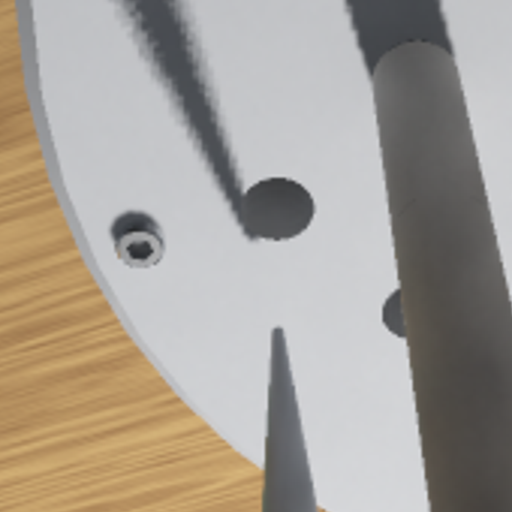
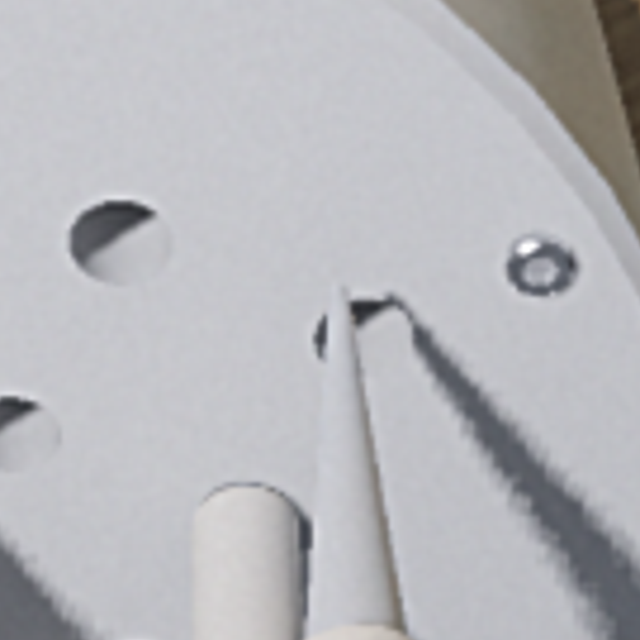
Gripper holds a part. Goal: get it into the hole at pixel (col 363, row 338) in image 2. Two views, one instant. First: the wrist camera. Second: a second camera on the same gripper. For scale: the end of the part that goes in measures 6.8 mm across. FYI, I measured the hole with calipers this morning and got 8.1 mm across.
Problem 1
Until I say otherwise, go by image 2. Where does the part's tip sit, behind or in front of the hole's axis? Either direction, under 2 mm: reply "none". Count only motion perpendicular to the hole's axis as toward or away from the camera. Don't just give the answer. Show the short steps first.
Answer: Image 2: tip at (338, 290), hole at (363, 338)
Image 1: tip at (277, 331), hole at (277, 209)
Let g be the gap along the axis, d the offset away from image 2's camera, and s the offset to the right in image 2
s ≈ -1.6 mm
In image 2 it looks -3.7 mm out along the axis: 0.62 g + 0.78 d + 0.01 s = -3.7
In image 1 it looks 13.3 mm out along the axis: 0.54 g - 0.83 d - 0.15 s = 13.3
Solving: g = 7.6 mm, d = -10.8 mm
Final answer: In front
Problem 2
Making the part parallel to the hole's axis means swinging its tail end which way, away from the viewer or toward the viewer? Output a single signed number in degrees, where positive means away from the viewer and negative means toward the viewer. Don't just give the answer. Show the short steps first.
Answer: If it were straight, the part would be seen about 37° from end-on
It's seen about 37° from end-on
Its tail end leans 37 - 37 = 0°
Final answer: 0
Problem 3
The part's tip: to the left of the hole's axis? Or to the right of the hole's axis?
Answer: Left
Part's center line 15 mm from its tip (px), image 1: (283, 420)
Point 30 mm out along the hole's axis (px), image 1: (283, 383)
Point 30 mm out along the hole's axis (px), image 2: (389, 603)
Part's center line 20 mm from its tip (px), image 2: (348, 470)
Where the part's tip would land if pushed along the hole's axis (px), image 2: (333, 231)
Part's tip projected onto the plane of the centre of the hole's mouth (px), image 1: (276, 290)
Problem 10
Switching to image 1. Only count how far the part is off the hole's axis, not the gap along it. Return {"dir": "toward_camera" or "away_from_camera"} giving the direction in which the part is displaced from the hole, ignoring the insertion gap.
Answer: {"dir": "away_from_camera"}
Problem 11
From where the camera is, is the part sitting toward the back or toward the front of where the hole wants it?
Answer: back
